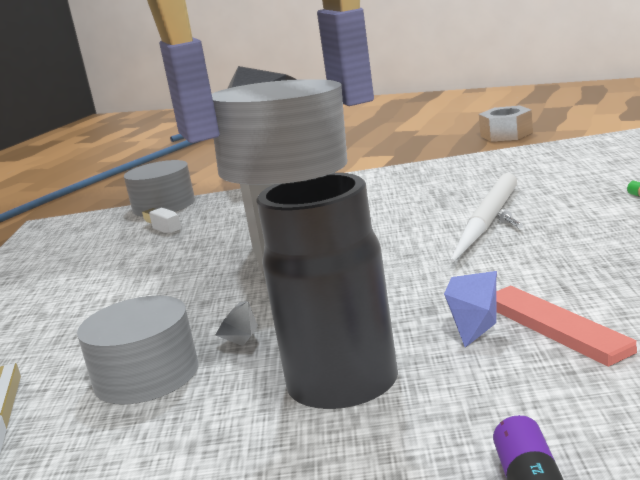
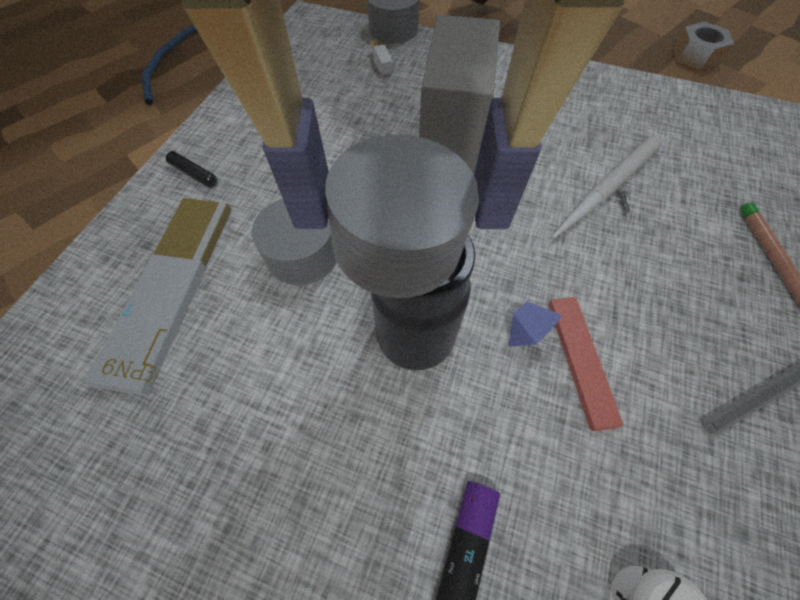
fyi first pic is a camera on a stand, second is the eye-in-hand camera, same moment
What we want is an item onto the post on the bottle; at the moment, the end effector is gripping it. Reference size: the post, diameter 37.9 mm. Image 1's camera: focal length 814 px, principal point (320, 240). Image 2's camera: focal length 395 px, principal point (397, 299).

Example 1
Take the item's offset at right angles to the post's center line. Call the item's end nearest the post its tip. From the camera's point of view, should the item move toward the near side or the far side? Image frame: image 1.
Toward the far side.
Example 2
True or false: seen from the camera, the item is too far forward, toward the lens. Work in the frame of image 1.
True
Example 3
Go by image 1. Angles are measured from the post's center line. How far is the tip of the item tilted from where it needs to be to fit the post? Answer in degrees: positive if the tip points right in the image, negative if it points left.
-4°
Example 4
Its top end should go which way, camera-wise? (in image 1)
Toward the camera.
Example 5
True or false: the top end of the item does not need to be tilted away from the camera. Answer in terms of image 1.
True
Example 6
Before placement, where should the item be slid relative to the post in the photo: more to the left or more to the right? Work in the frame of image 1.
It should be slid more to the right.
